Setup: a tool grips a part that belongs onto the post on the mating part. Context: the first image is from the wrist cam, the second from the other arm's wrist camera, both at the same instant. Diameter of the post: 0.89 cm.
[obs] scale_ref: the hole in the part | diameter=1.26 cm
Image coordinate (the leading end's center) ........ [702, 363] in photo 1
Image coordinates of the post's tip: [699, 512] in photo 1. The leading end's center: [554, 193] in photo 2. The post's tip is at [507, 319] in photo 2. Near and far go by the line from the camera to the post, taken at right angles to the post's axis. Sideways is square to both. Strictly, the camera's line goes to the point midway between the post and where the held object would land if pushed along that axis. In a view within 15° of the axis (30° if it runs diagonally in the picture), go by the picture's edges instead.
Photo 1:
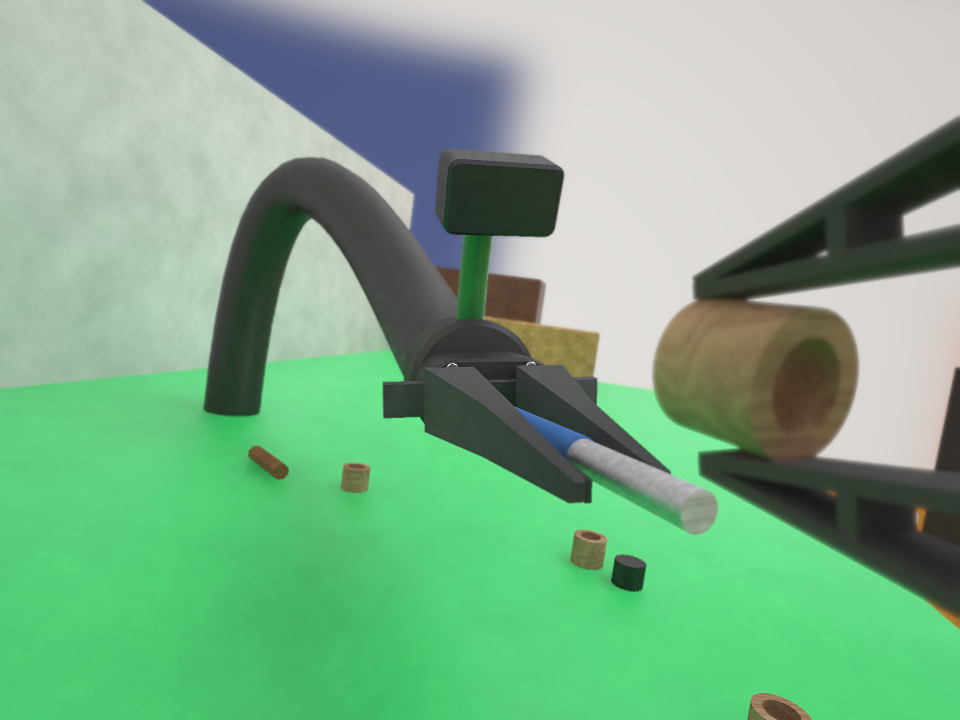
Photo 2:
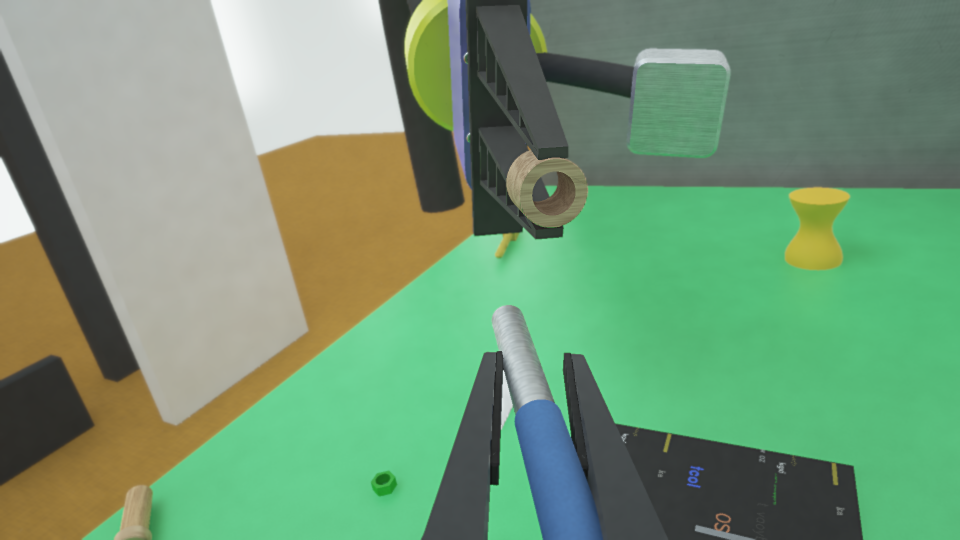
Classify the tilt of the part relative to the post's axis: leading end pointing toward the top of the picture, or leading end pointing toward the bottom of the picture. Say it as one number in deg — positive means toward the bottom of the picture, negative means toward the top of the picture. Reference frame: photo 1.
-2

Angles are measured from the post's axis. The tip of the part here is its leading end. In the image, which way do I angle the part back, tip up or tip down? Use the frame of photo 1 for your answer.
Tip down

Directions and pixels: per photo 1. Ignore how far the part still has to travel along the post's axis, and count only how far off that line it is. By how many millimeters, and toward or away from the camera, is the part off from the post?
24.4 mm toward the camera.

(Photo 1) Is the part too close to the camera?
Yes.

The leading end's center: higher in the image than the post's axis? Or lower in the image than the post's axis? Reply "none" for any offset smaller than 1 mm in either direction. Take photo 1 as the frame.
higher

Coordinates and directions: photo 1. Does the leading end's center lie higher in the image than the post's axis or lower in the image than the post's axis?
higher

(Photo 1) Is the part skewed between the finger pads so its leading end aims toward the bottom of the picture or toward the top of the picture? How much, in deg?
up, 12°

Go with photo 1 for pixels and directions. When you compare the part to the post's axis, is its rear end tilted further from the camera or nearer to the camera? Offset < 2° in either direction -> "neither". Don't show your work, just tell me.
further

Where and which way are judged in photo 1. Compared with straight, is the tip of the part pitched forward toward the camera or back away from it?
The tip is pitched forward toward the camera.

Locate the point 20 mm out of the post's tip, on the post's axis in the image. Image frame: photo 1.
[790, 555]

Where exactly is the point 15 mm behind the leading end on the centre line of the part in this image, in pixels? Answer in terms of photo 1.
[792, 383]

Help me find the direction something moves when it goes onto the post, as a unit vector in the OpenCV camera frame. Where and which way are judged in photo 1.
[-0.37, -0.10, 0.92]

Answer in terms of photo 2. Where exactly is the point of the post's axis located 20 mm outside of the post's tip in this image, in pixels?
[497, 287]

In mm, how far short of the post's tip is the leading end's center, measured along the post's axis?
15.2 mm

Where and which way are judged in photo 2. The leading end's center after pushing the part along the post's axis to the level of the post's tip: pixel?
[567, 210]

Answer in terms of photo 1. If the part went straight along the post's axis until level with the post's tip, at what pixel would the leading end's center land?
[640, 354]
